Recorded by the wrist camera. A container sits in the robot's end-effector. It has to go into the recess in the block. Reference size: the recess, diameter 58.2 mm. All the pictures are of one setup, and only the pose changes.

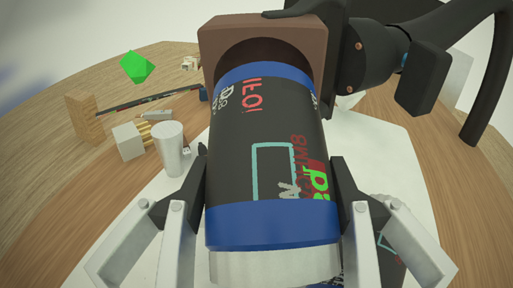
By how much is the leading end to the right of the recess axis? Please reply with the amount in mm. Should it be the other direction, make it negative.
1
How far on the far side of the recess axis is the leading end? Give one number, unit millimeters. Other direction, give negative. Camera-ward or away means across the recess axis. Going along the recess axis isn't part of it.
2
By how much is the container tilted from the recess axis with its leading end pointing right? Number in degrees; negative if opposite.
-6
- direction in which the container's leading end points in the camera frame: [-0.08, -0.89, 0.45]

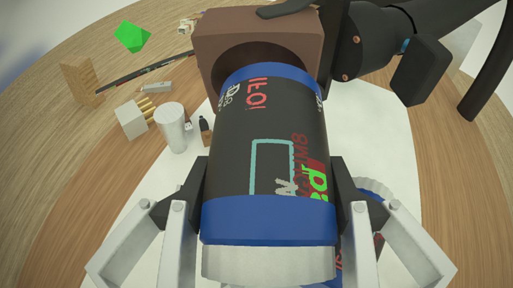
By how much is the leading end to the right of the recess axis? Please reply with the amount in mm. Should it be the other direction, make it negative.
7
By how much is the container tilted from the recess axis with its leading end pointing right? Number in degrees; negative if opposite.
0
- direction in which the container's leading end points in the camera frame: [-0.01, -0.87, 0.50]

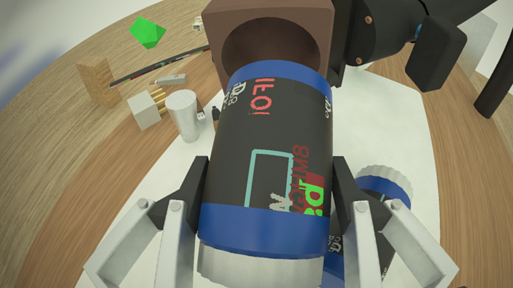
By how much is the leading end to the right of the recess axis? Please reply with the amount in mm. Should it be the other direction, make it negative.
7
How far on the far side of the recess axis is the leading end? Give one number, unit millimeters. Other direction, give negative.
5
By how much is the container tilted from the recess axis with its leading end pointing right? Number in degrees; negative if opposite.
3
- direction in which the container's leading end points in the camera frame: [0.10, -0.92, 0.38]

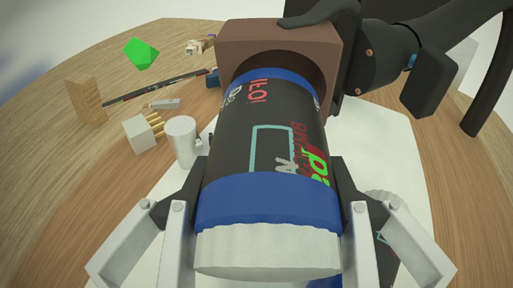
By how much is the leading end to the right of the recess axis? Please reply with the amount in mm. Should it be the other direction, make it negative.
-4
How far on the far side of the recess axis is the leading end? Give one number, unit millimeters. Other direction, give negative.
4
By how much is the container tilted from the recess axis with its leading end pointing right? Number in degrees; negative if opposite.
0
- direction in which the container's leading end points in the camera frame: [-0.02, -0.76, 0.65]

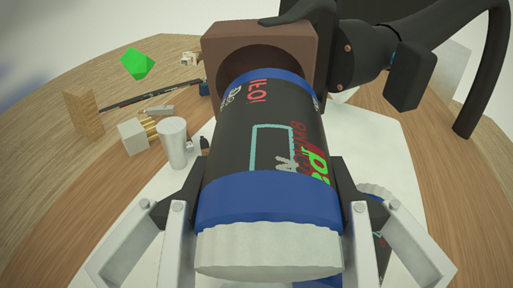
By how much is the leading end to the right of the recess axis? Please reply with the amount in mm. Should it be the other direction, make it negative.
6
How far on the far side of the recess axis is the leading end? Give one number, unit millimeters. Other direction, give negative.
3
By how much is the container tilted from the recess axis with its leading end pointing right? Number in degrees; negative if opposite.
0
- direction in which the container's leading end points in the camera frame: [-0.03, -0.75, 0.66]

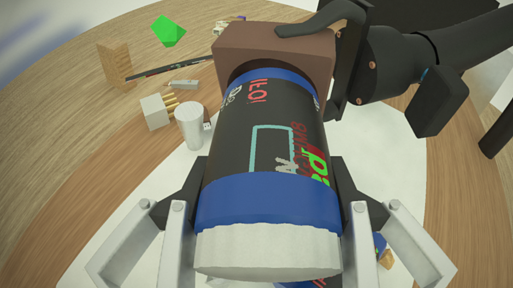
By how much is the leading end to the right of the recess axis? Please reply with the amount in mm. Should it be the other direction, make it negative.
1
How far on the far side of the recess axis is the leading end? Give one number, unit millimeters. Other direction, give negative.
-3
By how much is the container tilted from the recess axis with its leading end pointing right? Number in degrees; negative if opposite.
-9
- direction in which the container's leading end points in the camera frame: [-0.02, -0.76, 0.65]
